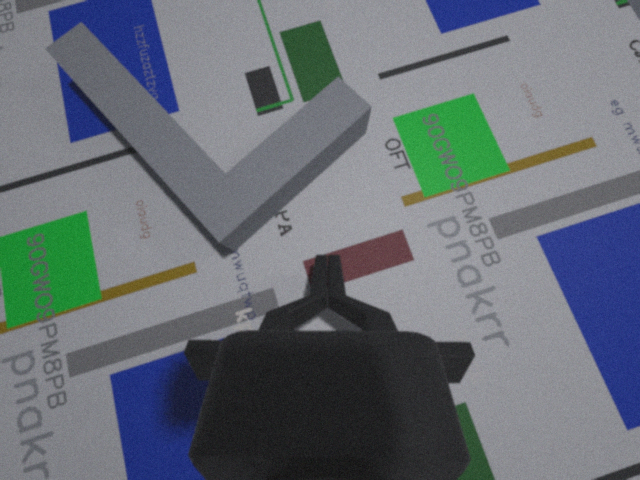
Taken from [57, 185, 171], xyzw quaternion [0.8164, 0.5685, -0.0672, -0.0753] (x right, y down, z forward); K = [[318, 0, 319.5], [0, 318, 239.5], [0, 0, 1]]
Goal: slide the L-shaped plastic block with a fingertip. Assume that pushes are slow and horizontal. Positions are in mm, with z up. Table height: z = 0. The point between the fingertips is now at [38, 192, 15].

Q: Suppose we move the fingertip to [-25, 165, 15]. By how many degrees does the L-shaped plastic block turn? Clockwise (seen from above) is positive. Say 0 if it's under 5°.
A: 0

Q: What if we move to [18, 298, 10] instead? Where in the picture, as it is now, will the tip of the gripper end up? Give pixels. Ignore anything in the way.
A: [501, 160]

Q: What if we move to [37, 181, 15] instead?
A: [306, 269]
